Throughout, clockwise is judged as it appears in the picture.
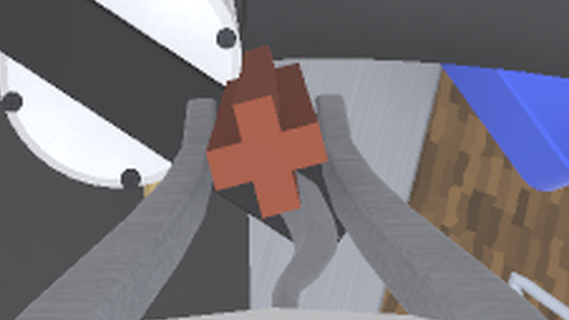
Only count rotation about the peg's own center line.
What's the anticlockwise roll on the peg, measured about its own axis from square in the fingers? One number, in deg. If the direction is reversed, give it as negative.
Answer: 13
